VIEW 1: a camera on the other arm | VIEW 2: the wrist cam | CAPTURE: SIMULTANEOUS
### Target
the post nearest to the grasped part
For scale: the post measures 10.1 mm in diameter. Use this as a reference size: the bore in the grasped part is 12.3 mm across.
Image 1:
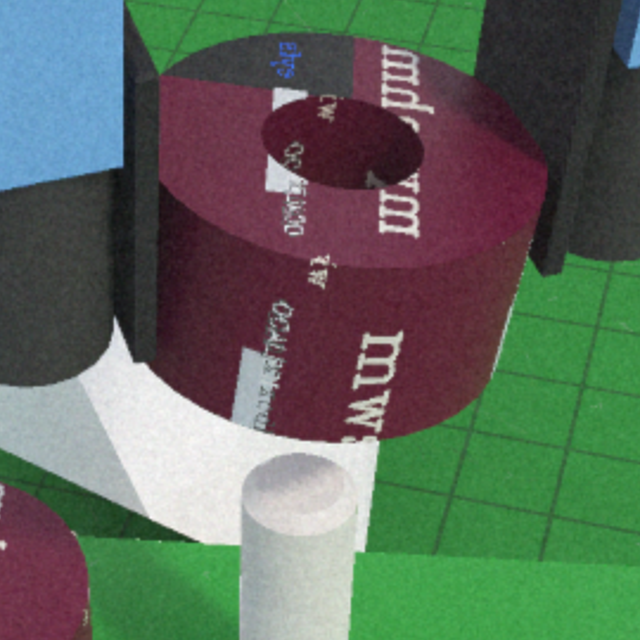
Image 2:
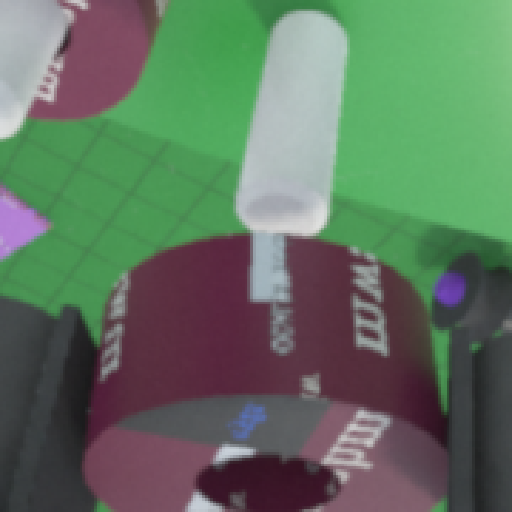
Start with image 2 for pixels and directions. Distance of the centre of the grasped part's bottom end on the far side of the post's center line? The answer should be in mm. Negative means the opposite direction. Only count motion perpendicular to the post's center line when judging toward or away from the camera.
-1.8
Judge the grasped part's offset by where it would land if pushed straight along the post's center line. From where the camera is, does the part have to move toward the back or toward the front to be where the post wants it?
back
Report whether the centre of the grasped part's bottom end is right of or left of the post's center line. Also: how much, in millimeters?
right, 0.5 mm
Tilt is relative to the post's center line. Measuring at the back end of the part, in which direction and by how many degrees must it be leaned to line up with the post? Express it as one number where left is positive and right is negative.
+6.9°
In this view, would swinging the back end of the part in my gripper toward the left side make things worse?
No
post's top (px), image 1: (300, 483)
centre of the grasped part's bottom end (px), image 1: (309, 316)
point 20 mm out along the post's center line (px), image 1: (308, 301)
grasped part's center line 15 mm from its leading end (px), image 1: (339, 160)
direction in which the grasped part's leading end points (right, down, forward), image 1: [-0.09, 0.72, 0.69]
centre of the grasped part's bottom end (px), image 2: (266, 334)
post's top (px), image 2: (280, 218)
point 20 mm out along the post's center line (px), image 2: (256, 369)
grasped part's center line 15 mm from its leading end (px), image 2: (268, 470)
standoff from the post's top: 16.9 mm
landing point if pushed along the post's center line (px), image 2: (286, 208)
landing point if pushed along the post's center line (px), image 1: (302, 467)
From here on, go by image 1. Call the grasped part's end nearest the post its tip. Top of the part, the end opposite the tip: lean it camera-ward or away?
Camera-ward
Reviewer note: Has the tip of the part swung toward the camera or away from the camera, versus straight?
The tip has swung 1.8° toward the camera.
